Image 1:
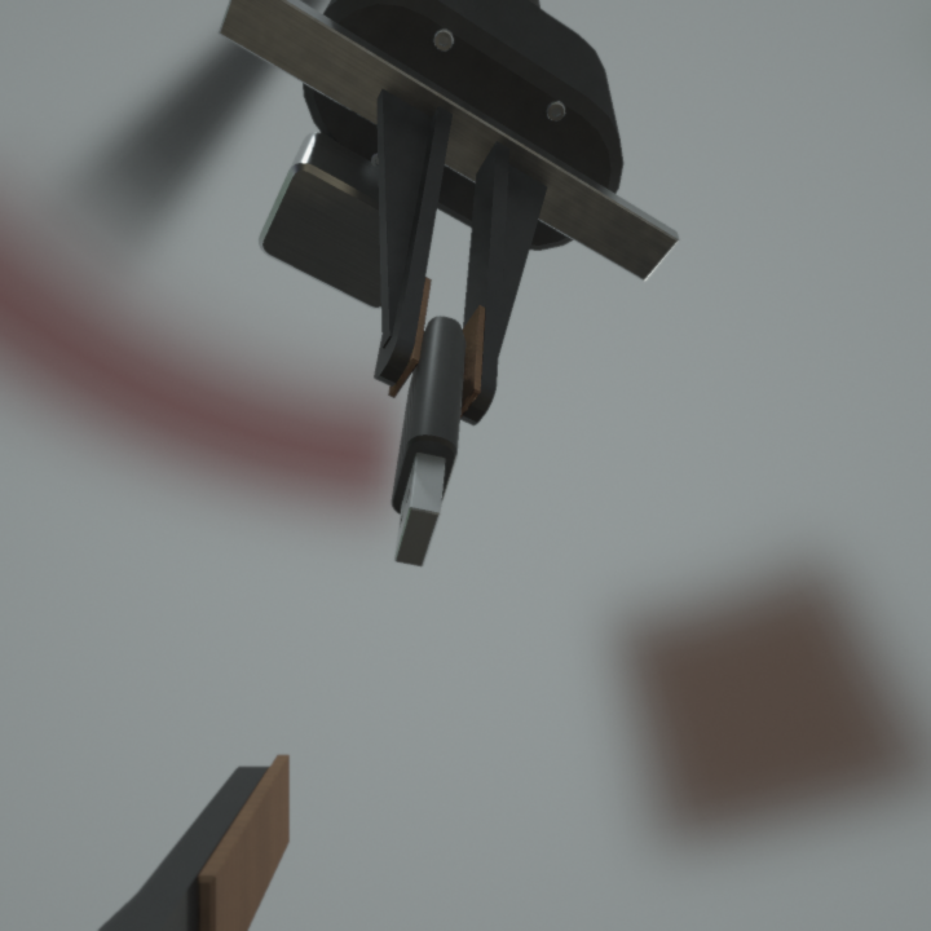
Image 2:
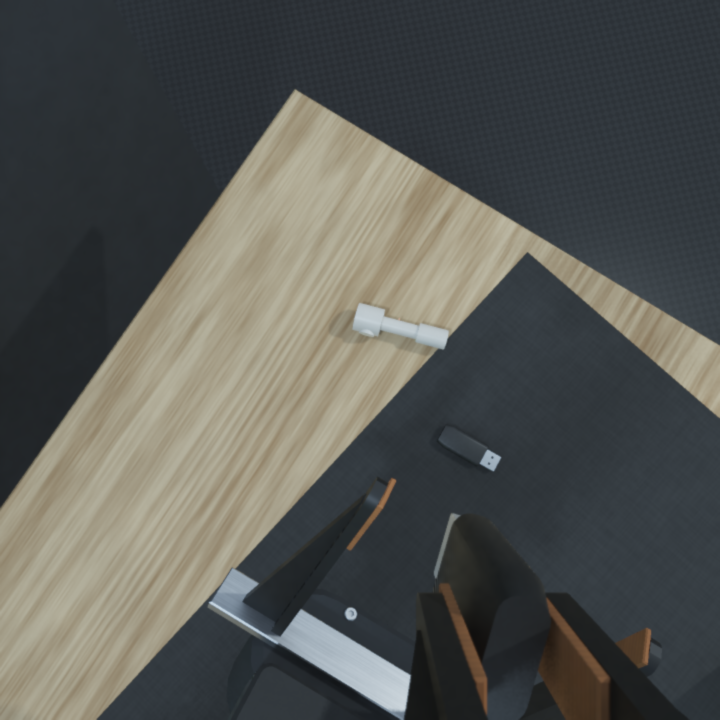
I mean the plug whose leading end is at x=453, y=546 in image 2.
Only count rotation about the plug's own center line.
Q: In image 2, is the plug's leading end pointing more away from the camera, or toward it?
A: away

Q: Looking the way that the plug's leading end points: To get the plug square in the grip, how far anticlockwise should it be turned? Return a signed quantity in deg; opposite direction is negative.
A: 16

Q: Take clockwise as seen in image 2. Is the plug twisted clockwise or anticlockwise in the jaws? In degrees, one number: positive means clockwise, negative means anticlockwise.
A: 16

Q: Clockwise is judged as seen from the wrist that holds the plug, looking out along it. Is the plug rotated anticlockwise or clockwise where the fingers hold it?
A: clockwise
